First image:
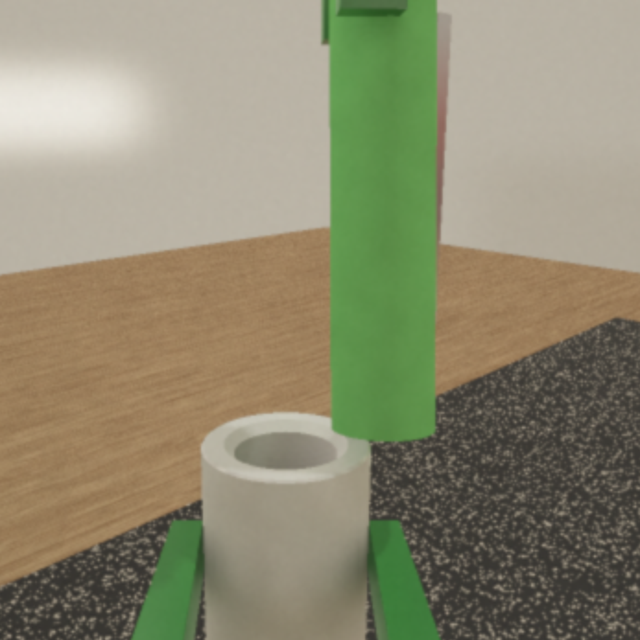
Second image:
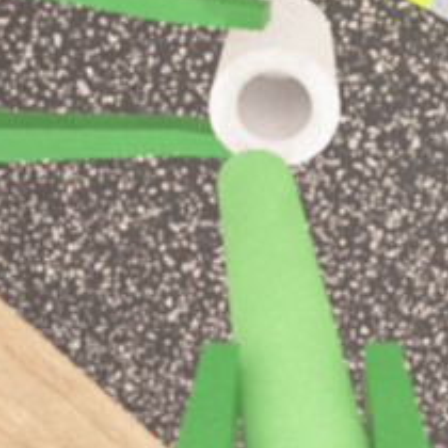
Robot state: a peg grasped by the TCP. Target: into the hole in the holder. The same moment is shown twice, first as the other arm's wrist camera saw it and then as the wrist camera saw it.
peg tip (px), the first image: (382, 427)
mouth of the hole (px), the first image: (285, 442)
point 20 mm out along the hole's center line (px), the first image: (285, 332)
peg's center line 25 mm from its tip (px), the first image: (382, 279)
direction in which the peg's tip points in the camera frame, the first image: [0.01, 1.00, 0.06]
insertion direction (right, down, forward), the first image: [0.00, 0.98, 0.20]
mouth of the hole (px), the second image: (274, 110)
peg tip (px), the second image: (255, 181)
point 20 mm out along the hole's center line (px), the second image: (271, 150)
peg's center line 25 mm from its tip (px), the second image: (266, 240)
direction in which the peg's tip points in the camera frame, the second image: [-0.14, -0.40, 0.91]
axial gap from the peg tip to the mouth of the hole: 4 mm
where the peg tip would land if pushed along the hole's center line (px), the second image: (256, 172)
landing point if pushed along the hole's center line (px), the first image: (381, 451)
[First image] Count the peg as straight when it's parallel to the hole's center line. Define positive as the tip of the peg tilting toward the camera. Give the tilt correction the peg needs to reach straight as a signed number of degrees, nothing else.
-8.3
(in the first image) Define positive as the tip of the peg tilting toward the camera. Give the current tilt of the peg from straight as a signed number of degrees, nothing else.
8.3
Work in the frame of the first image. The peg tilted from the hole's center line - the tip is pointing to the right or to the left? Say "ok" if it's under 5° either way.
ok
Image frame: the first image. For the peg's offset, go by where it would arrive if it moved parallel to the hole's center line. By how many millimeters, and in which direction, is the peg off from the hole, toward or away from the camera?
3 mm toward the camera
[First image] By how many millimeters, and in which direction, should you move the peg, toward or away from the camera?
3 mm away from the camera
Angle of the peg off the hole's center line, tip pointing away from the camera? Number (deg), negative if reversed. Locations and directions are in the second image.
1.0
